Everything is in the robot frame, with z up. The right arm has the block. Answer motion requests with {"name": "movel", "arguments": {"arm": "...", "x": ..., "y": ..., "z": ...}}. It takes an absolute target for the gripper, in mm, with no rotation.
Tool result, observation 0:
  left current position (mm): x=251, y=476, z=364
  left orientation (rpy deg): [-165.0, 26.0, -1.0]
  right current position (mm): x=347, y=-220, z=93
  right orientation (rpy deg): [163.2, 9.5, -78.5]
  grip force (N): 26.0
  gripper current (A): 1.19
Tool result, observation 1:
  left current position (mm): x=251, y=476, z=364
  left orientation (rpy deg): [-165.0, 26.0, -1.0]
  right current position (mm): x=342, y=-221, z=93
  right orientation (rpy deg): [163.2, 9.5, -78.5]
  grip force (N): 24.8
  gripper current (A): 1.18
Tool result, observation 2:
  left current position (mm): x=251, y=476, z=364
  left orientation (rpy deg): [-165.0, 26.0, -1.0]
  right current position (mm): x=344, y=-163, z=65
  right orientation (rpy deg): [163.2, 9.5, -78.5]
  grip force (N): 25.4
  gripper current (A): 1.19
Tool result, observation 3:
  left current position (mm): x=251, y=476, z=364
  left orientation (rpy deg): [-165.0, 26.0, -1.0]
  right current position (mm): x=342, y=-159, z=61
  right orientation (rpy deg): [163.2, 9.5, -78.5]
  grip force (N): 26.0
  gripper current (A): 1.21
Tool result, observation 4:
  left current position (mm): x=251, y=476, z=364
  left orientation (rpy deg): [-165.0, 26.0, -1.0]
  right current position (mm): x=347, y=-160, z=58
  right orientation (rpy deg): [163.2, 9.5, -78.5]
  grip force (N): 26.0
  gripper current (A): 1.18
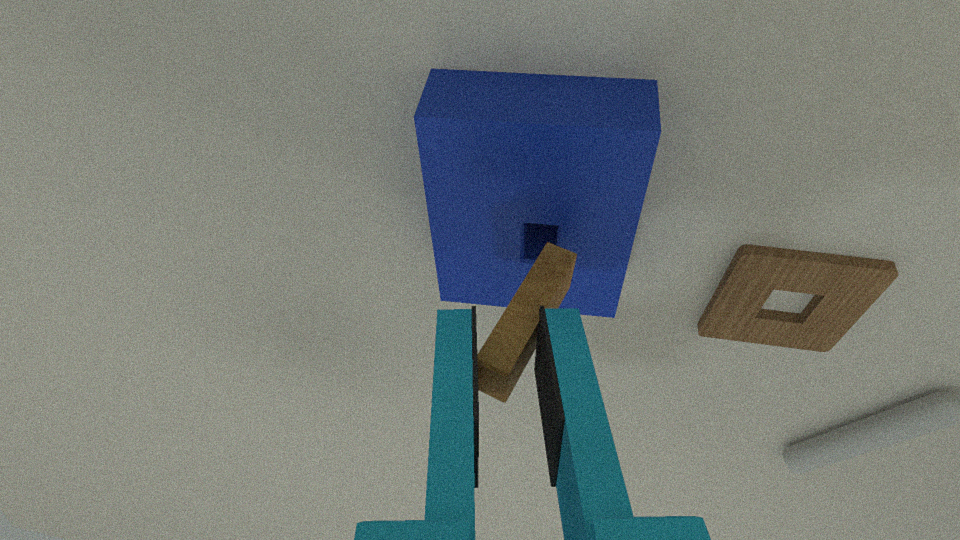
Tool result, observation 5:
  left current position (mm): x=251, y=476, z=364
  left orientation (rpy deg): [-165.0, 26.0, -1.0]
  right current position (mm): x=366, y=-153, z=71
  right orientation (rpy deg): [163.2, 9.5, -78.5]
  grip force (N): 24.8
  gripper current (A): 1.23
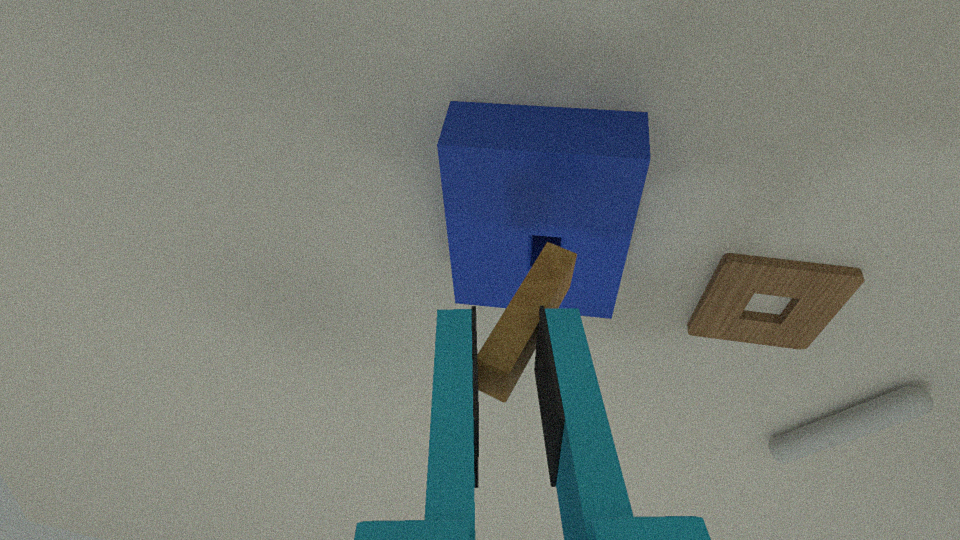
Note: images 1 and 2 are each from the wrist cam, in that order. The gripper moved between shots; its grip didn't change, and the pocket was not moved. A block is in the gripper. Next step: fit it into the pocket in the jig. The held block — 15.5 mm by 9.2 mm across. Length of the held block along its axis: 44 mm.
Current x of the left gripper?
251

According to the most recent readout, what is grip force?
24.8 N

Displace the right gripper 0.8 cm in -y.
{"name": "movel", "arguments": {"arm": "right", "x": 366, "y": -161, "z": 71}}
